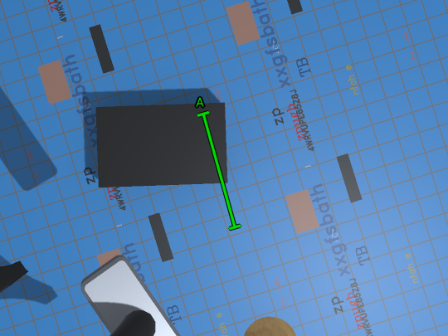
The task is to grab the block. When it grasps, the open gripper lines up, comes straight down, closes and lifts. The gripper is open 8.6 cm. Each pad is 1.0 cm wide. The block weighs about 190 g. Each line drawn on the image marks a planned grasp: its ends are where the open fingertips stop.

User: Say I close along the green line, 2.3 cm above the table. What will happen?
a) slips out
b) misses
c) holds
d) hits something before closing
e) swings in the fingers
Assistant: d
